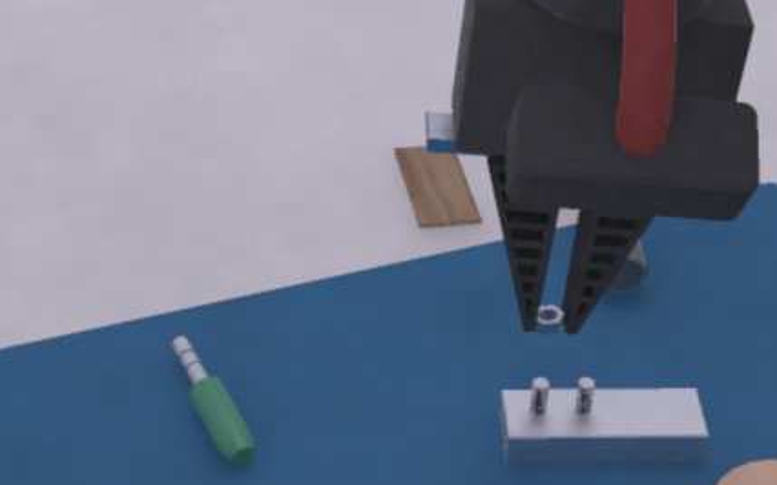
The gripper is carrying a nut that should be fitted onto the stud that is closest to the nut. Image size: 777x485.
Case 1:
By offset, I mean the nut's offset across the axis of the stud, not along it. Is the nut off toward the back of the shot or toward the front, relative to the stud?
Toward the front
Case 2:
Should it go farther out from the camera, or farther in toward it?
Farther out from the camera, 3.2 mm.
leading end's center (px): [548, 326]
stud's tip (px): [540, 382]
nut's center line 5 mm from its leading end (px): [548, 314]
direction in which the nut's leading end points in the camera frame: [0.04, 0.80, 0.61]
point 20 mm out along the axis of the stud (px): [545, 339]
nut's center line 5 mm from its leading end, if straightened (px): [549, 314]
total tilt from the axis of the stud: 5.5°
